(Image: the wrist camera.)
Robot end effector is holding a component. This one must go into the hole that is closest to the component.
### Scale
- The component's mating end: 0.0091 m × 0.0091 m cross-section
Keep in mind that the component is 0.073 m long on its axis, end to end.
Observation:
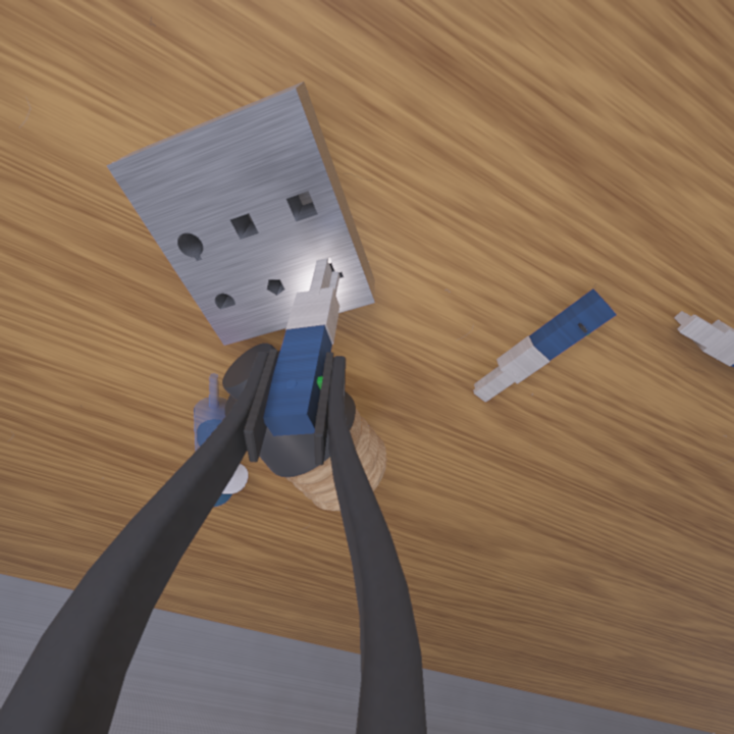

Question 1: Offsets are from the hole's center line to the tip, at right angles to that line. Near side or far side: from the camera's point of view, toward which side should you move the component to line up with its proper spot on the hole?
Far side

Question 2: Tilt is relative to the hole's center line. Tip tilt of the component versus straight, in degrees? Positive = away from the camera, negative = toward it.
-10°

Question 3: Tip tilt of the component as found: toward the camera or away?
As found, the tip is tilted 10° toward the camera.

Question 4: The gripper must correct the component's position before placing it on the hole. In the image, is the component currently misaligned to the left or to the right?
To the left

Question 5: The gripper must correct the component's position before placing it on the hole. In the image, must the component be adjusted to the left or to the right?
To the right

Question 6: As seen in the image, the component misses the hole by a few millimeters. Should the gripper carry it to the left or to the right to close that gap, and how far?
To the right, 1 mm

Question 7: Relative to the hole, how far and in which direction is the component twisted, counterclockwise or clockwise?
It's twisted 6° clockwise.

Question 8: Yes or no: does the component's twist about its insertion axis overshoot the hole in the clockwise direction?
Yes

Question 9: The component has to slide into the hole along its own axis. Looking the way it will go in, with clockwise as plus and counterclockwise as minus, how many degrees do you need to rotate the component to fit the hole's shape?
-6°
